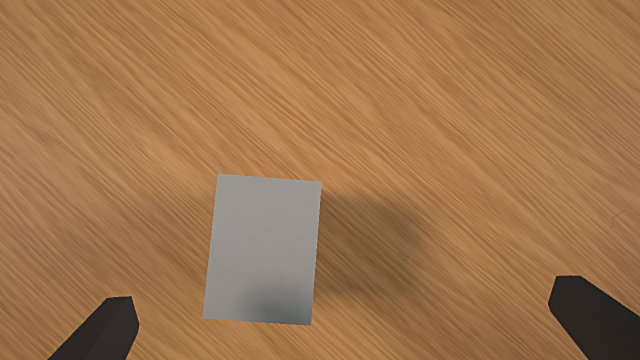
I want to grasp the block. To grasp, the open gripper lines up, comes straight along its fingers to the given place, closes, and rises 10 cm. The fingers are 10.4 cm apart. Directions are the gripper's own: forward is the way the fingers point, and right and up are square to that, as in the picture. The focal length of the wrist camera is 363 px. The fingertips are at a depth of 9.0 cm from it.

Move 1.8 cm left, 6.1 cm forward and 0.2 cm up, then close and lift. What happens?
It's held firmly, and lifts cleanly.

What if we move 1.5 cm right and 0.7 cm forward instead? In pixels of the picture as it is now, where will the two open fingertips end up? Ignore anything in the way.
[204, 288] and [589, 270]

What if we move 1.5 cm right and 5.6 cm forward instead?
[235, 201] and [499, 191]

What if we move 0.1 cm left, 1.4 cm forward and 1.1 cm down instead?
[159, 305] and [508, 288]
